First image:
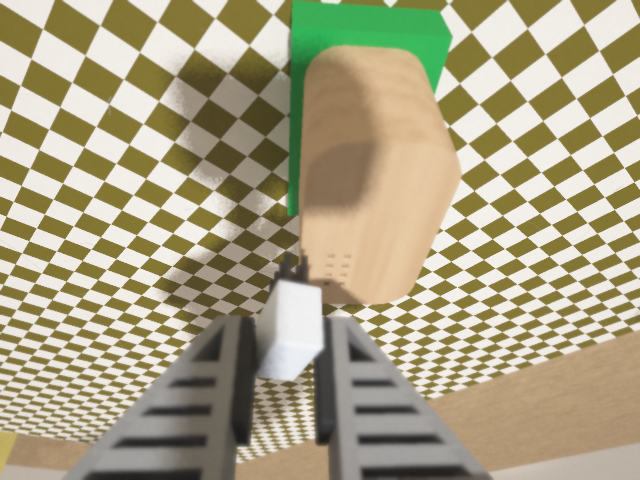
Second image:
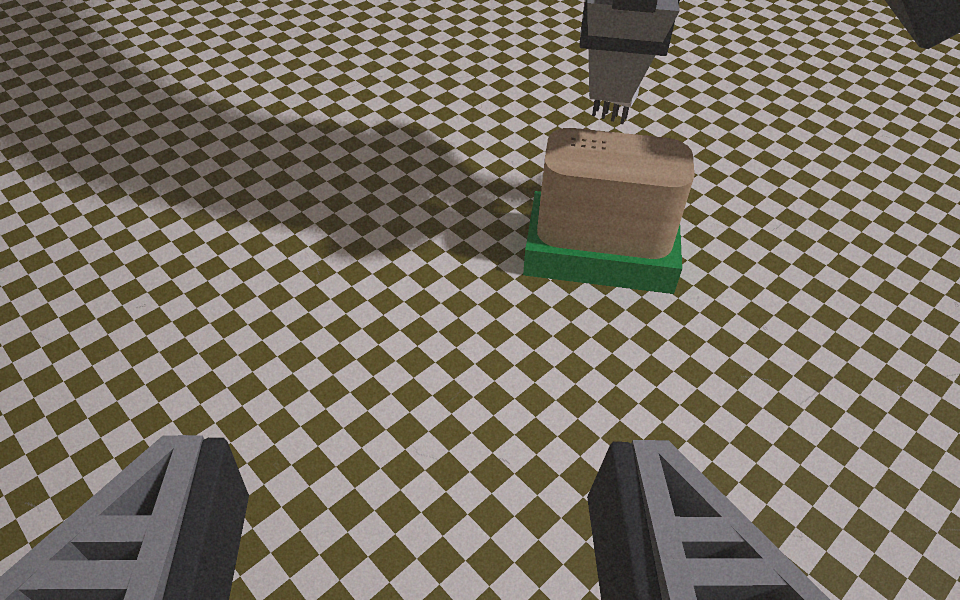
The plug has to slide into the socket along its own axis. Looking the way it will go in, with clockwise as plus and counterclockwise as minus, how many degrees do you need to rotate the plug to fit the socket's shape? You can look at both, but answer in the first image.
-17°
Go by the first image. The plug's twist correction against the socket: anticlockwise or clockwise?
The twist correction is anticlockwise.
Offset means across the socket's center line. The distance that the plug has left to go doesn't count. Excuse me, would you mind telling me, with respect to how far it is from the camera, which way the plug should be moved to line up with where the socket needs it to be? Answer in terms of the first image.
Farther from the camera
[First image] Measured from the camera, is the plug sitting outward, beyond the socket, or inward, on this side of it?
Inward
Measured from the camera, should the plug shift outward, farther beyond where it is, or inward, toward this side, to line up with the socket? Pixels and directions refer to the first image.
Outward
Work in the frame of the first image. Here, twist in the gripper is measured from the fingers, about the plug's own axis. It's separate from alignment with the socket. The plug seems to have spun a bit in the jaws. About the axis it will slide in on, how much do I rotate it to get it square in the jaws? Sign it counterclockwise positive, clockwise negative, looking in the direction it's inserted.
17°
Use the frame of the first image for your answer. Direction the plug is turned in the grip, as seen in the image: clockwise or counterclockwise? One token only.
clockwise
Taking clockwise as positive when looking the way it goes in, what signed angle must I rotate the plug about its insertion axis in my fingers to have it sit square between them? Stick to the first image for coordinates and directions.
-17°
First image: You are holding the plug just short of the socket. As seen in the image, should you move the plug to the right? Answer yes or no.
Yes
